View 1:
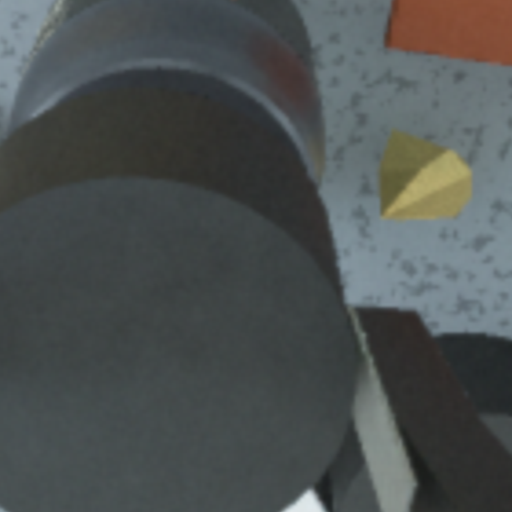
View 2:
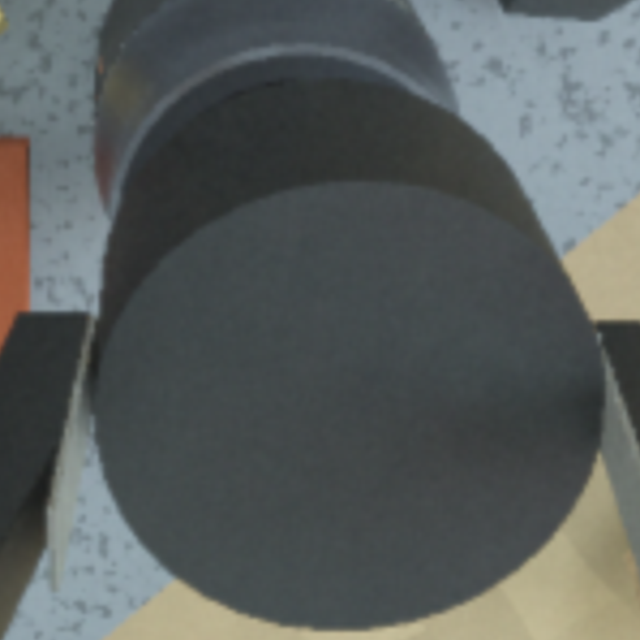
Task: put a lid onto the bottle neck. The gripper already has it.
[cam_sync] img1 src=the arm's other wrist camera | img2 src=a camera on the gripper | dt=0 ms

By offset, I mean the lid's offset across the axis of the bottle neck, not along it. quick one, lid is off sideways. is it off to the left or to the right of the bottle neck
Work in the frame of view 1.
to the left
